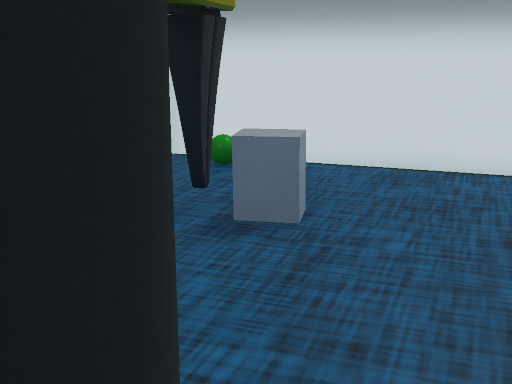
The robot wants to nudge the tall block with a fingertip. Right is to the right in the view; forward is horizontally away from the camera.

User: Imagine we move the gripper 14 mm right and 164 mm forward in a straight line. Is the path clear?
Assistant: No
